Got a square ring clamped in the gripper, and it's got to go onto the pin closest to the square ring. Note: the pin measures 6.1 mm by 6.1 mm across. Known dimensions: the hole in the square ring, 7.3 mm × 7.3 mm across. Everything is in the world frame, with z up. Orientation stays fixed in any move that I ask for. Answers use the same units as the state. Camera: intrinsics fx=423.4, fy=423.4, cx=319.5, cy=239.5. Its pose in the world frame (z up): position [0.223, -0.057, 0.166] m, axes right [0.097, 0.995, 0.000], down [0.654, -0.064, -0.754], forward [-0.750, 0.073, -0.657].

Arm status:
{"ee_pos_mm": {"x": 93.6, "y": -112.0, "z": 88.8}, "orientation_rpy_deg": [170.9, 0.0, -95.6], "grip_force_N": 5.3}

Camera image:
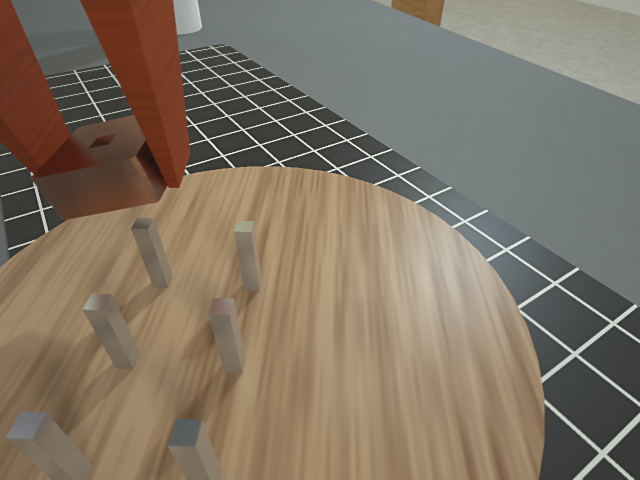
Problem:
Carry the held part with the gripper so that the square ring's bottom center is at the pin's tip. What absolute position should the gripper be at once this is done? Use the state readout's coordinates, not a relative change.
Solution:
{"x": 96.5, "y": -110.8, "z": 73.0}
